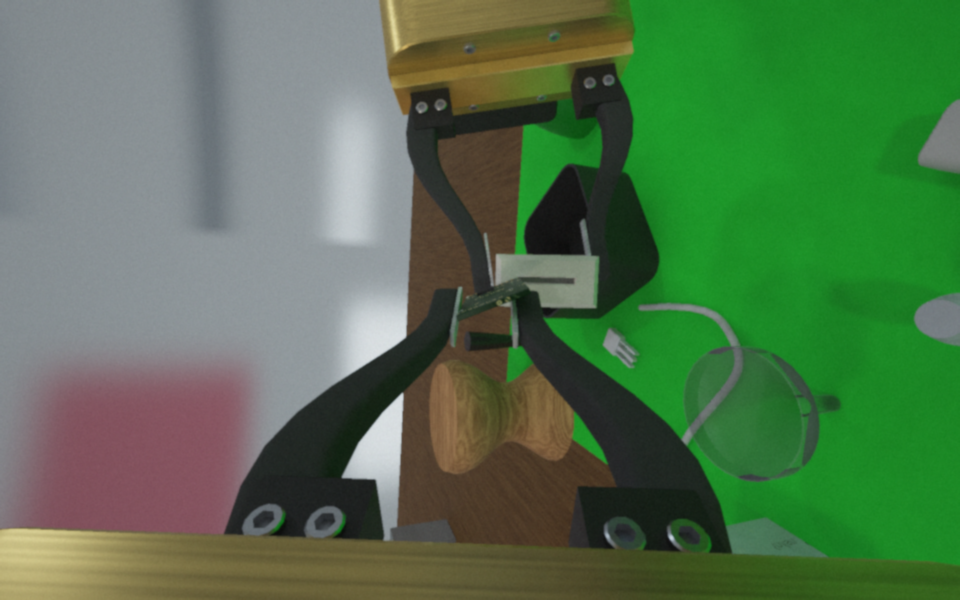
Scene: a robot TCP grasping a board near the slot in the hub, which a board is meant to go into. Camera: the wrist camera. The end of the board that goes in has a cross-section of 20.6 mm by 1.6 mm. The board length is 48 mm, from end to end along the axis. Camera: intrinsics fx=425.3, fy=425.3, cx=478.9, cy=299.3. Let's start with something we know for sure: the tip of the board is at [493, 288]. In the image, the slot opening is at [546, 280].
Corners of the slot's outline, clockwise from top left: [518, 276], [575, 278], [574, 284], [517, 283]
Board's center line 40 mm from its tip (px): [493, 301]
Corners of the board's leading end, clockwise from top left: [466, 296], [518, 276], [519, 280], [468, 300]
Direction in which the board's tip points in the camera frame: [0.03, -0.11, 0.99]
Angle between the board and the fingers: 20°
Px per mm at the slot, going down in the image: 2.6
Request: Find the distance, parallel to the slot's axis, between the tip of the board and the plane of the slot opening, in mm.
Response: Hard to tell when looking along the axis: about 0 to 5 mm. A side view would settle it.
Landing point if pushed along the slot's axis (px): [493, 288]
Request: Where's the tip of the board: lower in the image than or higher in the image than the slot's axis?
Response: Lower
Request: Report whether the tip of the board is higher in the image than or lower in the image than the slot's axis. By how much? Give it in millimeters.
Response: Lower, 3.0 mm
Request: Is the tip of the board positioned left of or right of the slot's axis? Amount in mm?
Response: Left, 20.0 mm
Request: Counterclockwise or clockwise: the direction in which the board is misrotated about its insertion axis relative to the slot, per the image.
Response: counterclockwise
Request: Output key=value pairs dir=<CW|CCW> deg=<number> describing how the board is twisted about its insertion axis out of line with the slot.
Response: dir=CCW deg=22
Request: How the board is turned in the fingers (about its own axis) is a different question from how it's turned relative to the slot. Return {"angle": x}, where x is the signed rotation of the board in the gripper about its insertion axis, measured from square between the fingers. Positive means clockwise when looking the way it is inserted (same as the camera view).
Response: {"angle": -22}
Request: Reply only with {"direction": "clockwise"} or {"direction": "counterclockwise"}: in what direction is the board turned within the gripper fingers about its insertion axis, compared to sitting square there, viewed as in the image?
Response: {"direction": "counterclockwise"}
